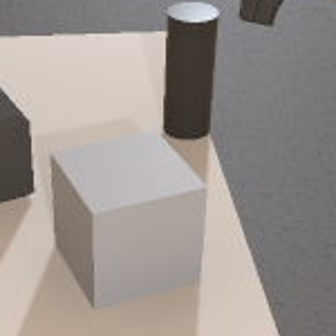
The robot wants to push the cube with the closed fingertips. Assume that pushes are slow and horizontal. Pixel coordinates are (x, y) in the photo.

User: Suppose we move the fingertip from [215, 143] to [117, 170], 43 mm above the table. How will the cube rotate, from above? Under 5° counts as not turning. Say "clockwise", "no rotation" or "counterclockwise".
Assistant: counterclockwise
